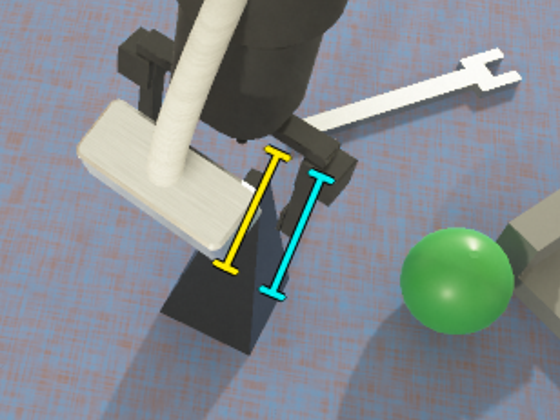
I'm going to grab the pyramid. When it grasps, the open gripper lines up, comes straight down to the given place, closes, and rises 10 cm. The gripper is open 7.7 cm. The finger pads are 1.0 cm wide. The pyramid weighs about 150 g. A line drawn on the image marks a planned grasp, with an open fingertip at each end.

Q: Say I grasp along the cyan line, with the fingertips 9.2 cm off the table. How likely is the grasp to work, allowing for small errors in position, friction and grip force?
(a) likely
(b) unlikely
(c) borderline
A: b
